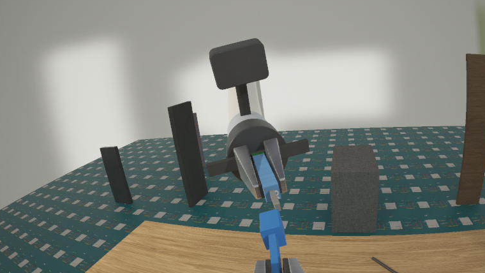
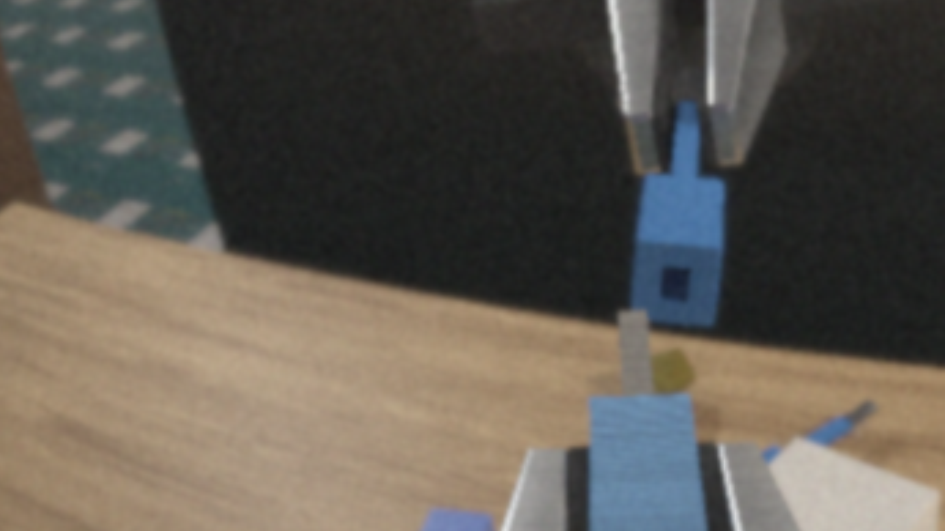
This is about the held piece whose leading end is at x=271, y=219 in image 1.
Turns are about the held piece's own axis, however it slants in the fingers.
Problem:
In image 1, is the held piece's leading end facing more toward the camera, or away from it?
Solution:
Away
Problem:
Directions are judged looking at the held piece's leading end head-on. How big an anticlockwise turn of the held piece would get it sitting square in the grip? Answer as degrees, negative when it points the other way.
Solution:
13
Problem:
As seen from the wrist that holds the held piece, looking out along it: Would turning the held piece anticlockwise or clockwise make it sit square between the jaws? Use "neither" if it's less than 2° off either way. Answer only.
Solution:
Clockwise
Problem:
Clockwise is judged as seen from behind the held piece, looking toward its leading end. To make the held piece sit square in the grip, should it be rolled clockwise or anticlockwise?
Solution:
Clockwise
